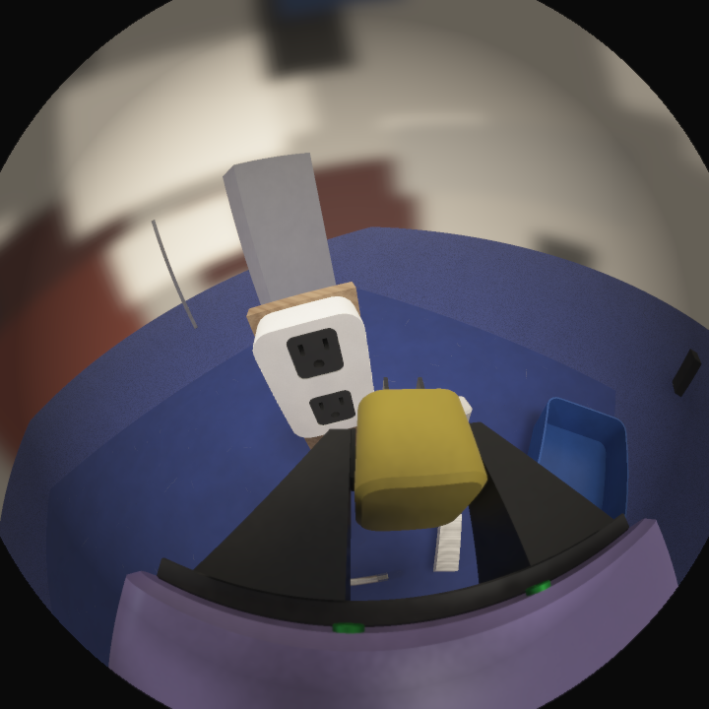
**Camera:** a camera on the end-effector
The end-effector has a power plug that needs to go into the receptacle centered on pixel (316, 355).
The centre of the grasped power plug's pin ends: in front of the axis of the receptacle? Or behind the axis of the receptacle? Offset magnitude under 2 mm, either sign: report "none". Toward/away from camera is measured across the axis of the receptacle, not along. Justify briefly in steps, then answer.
Tip at (400, 393), receptacle at (316, 355)
Gap along the axis ≈ 43.2 mm
Pushed straight in, it lands at (370, 335)
Its miss has a component of 1.3 px toward the viewer
Scale that way ≈ 1.59 px/mm
Offset = 1.3 / 1.59 = 0.8 mm
Answer: none
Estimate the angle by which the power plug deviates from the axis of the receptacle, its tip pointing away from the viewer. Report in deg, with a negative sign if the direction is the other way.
6
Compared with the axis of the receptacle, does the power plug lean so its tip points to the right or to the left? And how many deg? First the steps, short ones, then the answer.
Tip at (400, 393)
30 mm back along its center line: (410, 459)
If it were straight, that would be at (432, 458)
The difference has a component of 23.0 px to the left
At about 3.24 px/mm, that's 23.0 / 3.24 = 7.1 mm
Its tail end leans asin(7.1 / 30) = 14° that way, so its tip points to the right
Answer: Right, 14°
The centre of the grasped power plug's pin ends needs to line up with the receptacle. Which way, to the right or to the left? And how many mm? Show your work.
Tip at (400, 393), receptacle at (316, 355)
Gap along the axis ≈ 43.2 mm
Pushed straight in, it lands at (370, 335)
Its miss has a component of 58.0 px to the right
Scale that way ≈ 1.94 px/mm
Offset = 58.0 / 1.94 = 29.9 mm
Answer: Left, 29.9 mm
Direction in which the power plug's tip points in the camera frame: [0.04, -0.55, 0.83]
